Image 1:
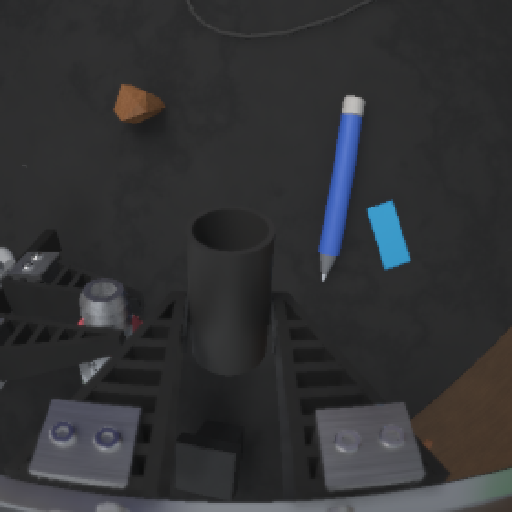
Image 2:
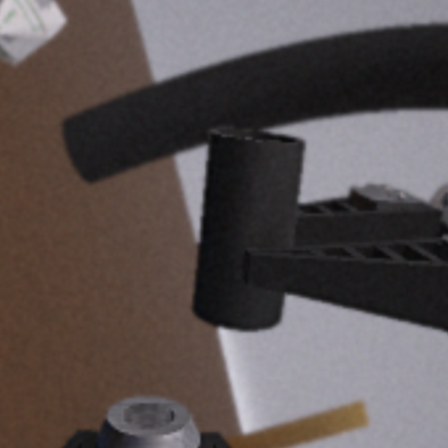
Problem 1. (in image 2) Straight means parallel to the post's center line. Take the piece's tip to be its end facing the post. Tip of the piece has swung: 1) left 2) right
1
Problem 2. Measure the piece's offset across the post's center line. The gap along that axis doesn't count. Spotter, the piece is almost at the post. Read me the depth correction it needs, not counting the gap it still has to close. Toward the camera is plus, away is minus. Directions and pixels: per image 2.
+45 mm
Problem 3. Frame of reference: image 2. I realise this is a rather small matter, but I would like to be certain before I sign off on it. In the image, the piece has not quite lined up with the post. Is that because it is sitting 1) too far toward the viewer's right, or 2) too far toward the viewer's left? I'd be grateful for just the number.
1
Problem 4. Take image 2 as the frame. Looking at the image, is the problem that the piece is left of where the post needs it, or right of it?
It's right of it.
